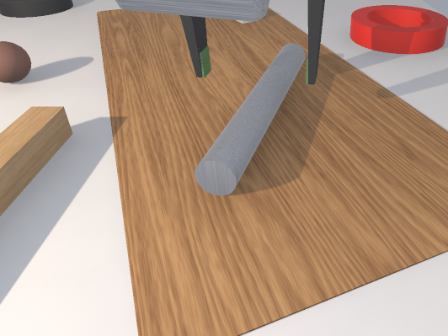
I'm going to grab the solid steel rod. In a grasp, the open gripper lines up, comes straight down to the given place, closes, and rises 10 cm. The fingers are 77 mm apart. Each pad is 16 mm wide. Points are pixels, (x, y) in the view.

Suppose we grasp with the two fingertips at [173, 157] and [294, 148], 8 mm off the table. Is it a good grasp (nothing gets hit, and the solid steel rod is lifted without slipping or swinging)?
No.
